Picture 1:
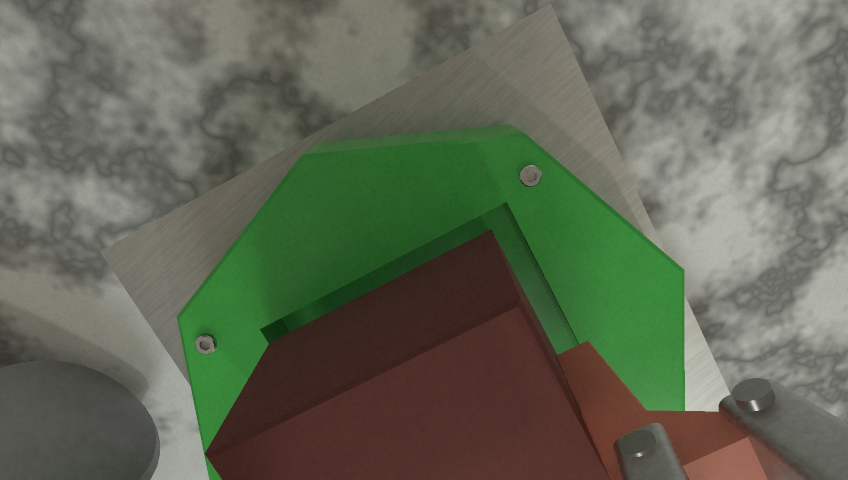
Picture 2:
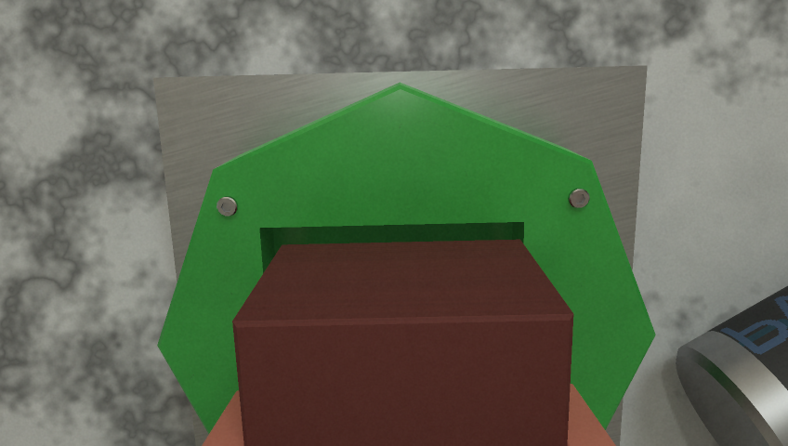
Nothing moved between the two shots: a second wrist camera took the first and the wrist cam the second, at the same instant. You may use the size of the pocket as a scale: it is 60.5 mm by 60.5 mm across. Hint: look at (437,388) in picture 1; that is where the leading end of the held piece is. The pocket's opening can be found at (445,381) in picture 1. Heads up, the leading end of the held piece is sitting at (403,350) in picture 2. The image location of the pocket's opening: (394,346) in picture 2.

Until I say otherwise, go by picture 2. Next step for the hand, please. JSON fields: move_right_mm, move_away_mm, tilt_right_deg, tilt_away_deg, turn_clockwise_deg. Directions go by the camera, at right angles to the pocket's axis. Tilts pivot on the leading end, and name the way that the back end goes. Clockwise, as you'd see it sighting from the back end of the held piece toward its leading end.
{"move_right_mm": -2.0, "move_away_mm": -0.1, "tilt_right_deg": 0, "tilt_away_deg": 0, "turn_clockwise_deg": 0}
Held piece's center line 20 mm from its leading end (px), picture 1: (438,435)
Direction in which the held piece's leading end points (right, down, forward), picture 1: [0.00, -0.25, 0.97]
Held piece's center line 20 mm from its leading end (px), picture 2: (404,392)
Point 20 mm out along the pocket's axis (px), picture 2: (394,388)
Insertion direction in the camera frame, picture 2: [0.00, -0.25, 0.97]
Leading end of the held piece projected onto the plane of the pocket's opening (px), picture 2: (403,347)
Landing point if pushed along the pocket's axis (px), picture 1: (437,385)
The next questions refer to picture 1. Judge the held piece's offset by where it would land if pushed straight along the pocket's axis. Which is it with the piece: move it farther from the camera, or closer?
Move it closer to the camera, 1 mm.
